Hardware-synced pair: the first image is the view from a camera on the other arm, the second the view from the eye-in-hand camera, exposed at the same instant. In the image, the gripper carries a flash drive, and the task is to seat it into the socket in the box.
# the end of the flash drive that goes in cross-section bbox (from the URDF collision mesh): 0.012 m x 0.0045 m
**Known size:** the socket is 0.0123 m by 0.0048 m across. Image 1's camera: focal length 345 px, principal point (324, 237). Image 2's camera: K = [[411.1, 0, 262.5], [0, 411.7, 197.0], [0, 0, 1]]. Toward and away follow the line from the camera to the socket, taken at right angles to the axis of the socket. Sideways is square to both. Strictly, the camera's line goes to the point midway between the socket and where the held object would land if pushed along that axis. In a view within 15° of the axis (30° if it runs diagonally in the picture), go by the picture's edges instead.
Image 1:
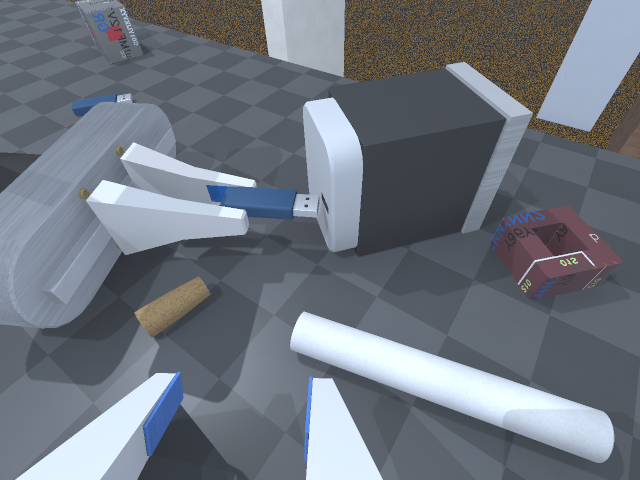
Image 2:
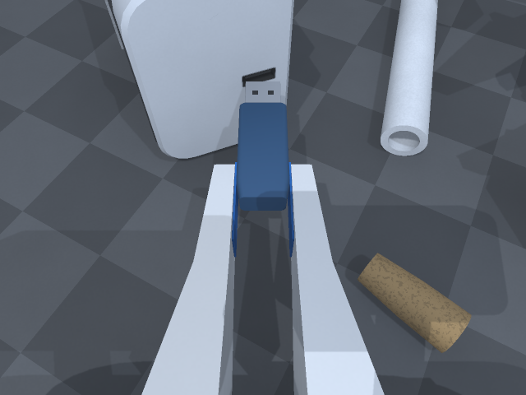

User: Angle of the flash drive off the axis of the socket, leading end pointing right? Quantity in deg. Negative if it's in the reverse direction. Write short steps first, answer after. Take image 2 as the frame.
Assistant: Leading end at (263, 85)
30 mm back along its center line: (263, 153)
If it were straight, that would be at (298, 149)
The difference has a component of 33.1 px left
At about 3.23 px/mm, that's 33.1 / 3.23 = 10.2 mm
Its tail end leans asin(10.2 / 30) = 20° that way, so its leading end points right
Answer: 20
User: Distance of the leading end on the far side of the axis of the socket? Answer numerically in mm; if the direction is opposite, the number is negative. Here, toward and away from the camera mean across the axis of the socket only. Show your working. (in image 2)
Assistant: Image 2: leading end at (263, 85), socket at (258, 77)
Image 1: leading end at (318, 206), socket at (325, 203)
Let g be the gap along the axis, d the offset away from image 2's camera, and s the offset to the right in image 2
s ≈ -0.3 mm
In image 2 it looks 3.2 mm out along the axis: 0.72 g + 0.69 d = 3.2
In image 1 it looks 0.7 mm across the axis (down is positive): 0.92 d + 0.38 s = 0.7
Solving: g = 3.6 mm, d = 0.9 mm
Answer: 0.9
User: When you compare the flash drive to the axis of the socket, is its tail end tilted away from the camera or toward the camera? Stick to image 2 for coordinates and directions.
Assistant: toward
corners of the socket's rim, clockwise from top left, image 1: (321, 192), (328, 208), (328, 214), (321, 198)
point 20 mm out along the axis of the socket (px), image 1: (286, 211)
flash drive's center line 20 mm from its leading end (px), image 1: (279, 203)
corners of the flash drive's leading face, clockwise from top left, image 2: (245, 80), (280, 80), (279, 90), (246, 90)
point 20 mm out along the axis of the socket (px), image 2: (281, 116)
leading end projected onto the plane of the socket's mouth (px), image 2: (259, 79)
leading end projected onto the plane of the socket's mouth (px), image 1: (325, 204)
